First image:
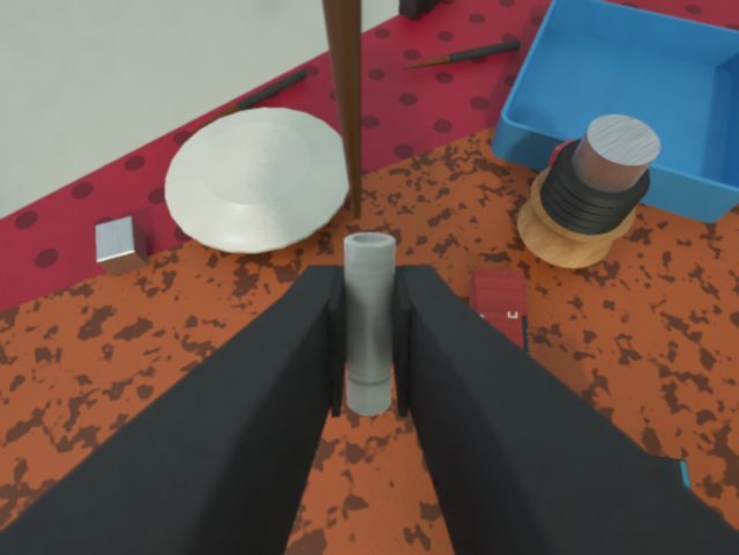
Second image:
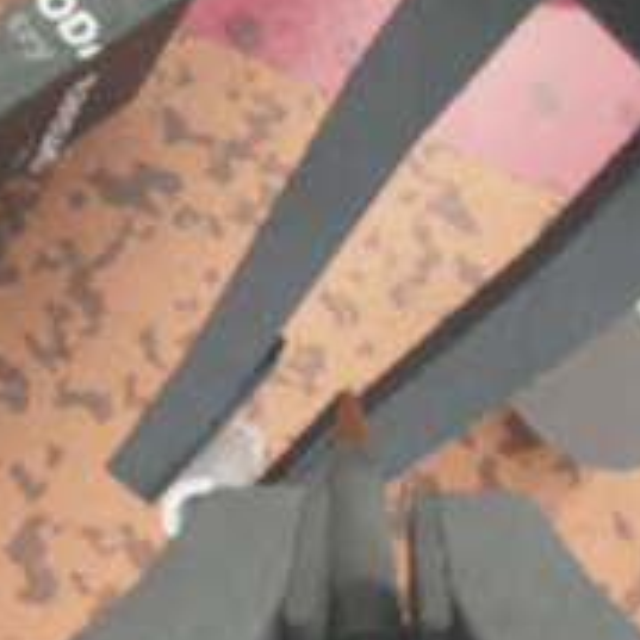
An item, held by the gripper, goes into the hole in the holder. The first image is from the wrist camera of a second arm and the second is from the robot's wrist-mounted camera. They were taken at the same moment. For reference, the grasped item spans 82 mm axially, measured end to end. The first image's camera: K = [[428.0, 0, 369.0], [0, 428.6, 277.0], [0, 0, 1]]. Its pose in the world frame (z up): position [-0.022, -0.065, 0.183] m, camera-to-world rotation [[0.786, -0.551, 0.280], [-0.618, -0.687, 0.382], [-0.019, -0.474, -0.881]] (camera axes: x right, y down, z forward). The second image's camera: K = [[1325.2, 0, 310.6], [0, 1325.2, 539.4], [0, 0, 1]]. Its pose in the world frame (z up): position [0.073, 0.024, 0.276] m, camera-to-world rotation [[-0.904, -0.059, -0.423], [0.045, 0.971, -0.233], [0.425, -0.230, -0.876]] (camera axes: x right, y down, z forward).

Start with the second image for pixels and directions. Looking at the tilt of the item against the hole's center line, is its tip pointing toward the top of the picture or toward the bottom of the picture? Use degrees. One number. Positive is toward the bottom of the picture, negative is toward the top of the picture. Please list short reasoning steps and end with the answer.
Tip at (348, 389)
50 mm back along its center line: (358, 522)
If it were straight, that would be at (337, 494)
The difference has a component of 28.1 px toward the bottom of the picture
At about 10.34 px/mm, that's 28.1 / 10.34 = 2.7 mm
Its rear end leans asin(2.7 / 50) = 3° that way, so its tip points toward the top of the picture
So: -3
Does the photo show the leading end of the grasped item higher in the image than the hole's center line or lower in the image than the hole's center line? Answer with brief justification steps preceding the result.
Tip at (348, 389), hole at (200, 518)
Gap along the axis ≈ 10.6 mm
Pushed straight in, it lands at (349, 374)
Its miss has a component of 145.4 px toward the top of the picture
Scale that way ≈ 7.02 px/mm
Offset = 145.4 / 7.02 = 20.7 mm
So: Higher
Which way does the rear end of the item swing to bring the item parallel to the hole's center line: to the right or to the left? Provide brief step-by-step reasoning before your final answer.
Tip at (348, 389)
50 mm back along its center line: (358, 522)
If it were straight, that would be at (337, 494)
The difference has a component of 20.9 px to the right
At about 10.77 px/mm, that's 20.9 / 10.77 = 1.9 mm
Its rear end leans asin(1.9 / 50) = 2° that way, so its tip points to the left
So: Left
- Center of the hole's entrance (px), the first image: (369, 238)
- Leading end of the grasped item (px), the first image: (357, 218)
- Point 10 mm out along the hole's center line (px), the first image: (370, 191)
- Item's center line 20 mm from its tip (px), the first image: (346, 63)
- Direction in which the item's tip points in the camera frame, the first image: [0.06, 0.94, 0.32]
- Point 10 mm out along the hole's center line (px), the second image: (191, 539)
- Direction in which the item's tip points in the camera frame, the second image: [0.01, -0.35, 0.93]
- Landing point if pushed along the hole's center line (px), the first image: (357, 287)
